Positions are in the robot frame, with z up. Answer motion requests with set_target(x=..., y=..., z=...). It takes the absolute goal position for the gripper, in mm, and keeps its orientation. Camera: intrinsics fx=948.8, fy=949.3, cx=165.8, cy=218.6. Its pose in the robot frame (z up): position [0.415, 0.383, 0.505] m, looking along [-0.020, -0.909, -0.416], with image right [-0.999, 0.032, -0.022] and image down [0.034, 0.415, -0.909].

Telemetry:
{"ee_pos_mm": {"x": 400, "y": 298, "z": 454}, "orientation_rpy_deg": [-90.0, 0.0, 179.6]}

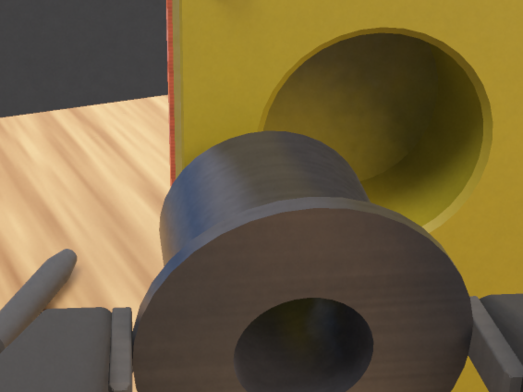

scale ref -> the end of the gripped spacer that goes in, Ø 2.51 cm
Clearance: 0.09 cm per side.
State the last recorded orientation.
[-90.0, 0.0, 179.6]
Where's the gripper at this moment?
{"x": 400, "y": 298, "z": 454}
